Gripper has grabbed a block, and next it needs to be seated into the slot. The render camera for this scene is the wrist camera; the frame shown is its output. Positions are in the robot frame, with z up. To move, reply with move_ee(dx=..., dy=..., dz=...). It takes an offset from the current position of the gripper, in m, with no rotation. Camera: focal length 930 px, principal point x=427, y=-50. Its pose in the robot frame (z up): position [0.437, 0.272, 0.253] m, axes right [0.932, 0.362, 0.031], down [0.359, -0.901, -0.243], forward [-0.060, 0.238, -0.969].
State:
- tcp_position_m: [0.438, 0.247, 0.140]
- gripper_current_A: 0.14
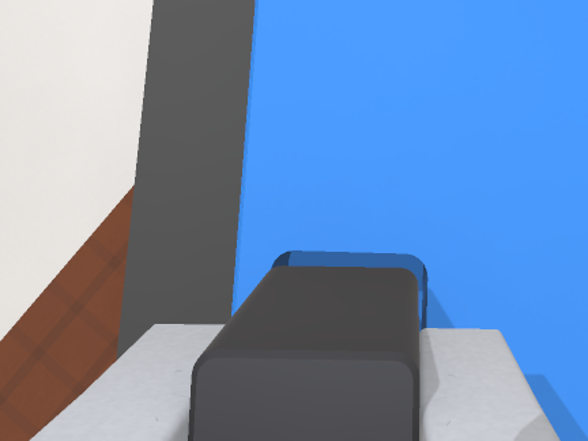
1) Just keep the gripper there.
move_ee(dx=0.000, dy=0.000, dz=0.000)
